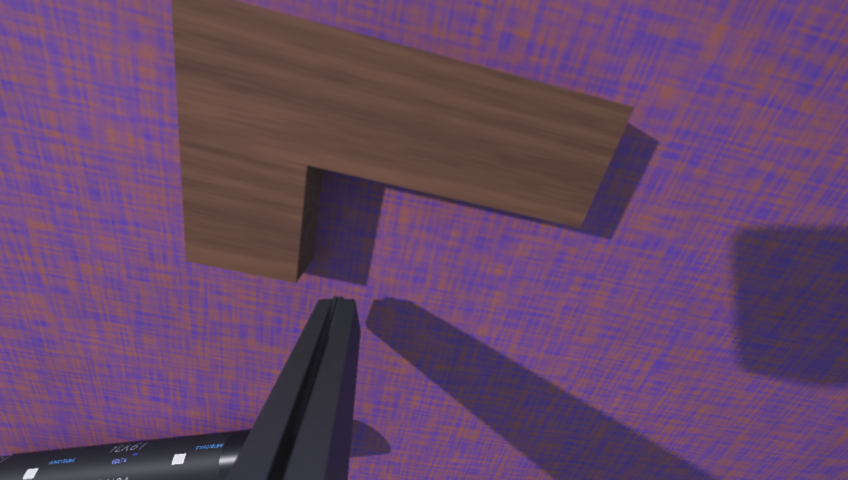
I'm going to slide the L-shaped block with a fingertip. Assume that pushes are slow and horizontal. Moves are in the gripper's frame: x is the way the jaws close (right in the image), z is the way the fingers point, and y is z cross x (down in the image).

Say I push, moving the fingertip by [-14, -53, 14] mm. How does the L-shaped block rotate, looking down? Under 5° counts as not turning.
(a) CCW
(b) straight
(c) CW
c

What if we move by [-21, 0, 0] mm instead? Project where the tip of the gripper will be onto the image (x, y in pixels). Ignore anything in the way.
[270, 310]
